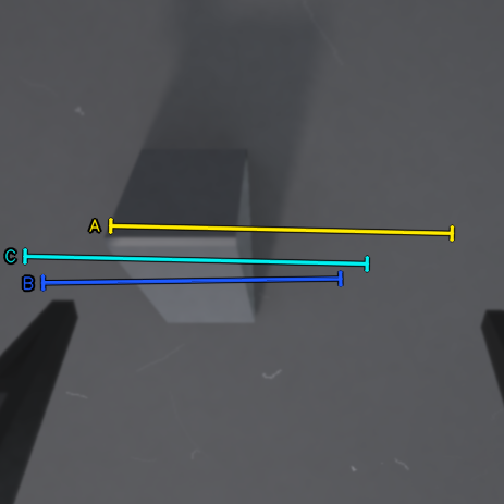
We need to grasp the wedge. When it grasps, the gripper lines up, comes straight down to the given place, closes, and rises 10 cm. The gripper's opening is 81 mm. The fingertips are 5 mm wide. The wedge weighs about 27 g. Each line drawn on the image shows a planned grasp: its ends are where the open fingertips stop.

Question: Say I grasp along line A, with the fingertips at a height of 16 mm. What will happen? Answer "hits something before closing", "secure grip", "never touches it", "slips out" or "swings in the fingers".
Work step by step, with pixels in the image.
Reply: Open fingertips: (110, 225) and (452, 233)
Way in: clear.
The fingers overlap it by 16 mm from their tips.
Width at the pads: 28 mm
Once gripped, the pads press on it about 10° from head-on.
Weight: about 27 g
Center of mass: (195, 245), 8 mm horizontally from the middle of where it's gripped
The pads can hold that.
Answer: secure grip
